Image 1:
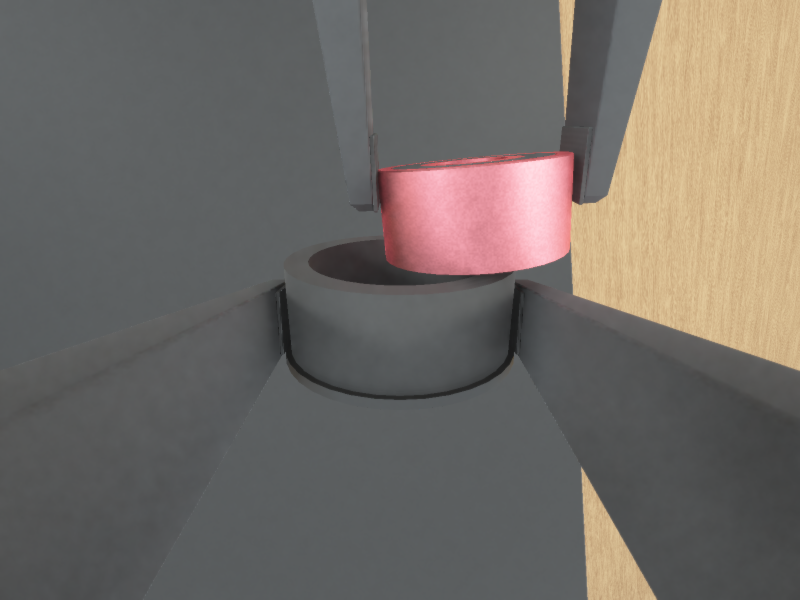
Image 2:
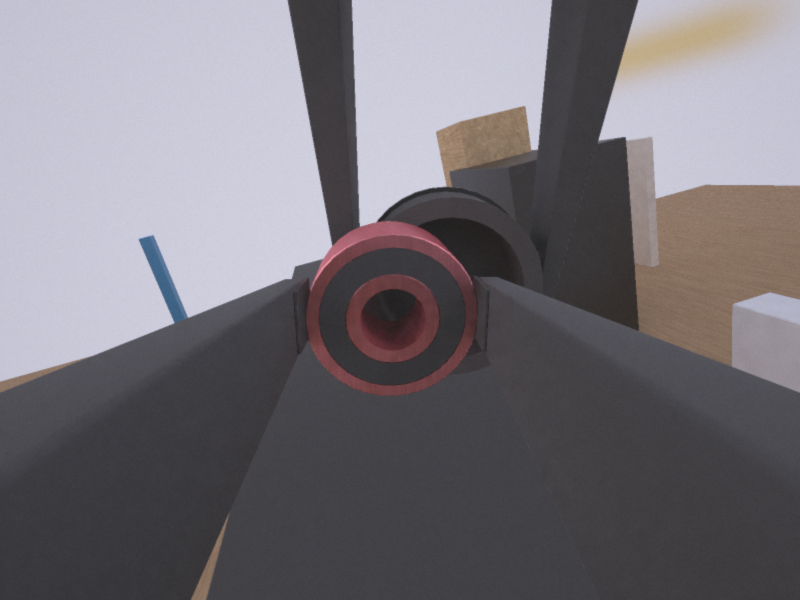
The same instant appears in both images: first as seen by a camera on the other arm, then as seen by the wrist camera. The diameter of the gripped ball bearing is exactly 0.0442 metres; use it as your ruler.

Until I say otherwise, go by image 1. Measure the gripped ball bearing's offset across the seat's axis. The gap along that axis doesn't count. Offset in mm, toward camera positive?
-1.9 mm

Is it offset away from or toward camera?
Away

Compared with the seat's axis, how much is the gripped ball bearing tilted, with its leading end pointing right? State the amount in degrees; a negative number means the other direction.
5

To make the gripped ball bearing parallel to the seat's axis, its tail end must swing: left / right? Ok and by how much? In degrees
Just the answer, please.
5° right
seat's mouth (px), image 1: [400, 257]
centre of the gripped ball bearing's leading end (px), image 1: [474, 248]
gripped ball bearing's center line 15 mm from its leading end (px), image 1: [472, 186]
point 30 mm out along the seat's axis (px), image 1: [400, 128]
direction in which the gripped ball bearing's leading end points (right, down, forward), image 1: [0.09, 0.94, 0.33]
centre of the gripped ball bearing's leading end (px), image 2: [388, 295]
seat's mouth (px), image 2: [449, 292]
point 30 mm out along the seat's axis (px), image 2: [461, 329]
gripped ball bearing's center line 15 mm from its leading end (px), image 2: [391, 312]
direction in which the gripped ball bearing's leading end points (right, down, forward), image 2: [-0.08, -0.32, 0.94]
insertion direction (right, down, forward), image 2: [0.01, -0.31, 0.95]
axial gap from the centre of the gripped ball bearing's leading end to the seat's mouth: 2.2 mm
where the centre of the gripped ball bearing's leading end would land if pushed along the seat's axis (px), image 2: [389, 292]
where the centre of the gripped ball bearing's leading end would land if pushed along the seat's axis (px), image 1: [473, 257]
